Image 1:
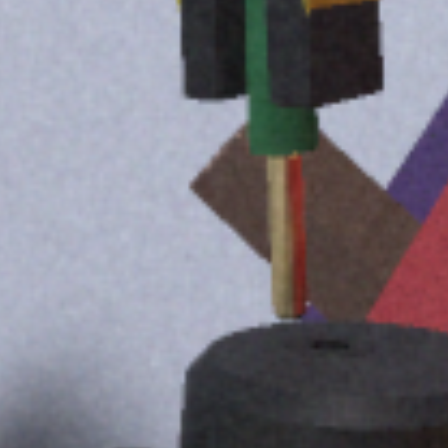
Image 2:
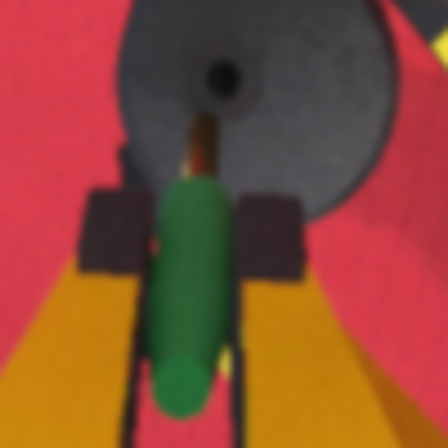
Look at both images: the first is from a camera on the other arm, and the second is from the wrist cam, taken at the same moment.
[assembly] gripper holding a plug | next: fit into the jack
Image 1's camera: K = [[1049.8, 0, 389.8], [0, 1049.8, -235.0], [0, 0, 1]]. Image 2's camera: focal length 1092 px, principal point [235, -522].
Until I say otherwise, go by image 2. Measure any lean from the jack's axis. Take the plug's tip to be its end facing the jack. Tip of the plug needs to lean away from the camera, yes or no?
Yes

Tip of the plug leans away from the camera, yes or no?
No

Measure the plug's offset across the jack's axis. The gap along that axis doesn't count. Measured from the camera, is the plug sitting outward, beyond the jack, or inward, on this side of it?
Outward
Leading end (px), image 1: [290, 316]
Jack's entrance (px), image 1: [329, 345]
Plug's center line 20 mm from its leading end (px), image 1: [283, 131]
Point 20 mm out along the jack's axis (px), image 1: [339, 159]
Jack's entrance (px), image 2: [224, 79]
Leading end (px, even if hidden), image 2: [205, 125]
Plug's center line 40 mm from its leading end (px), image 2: [182, 368]
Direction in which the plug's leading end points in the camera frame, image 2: [0.02, 0.06, 1.00]
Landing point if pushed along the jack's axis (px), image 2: [205, 116]
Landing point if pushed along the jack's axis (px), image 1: [288, 348]

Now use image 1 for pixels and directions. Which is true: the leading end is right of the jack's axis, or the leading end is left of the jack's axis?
Left

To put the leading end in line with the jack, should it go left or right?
Right

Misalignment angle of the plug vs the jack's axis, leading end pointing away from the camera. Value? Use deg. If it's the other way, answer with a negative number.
4
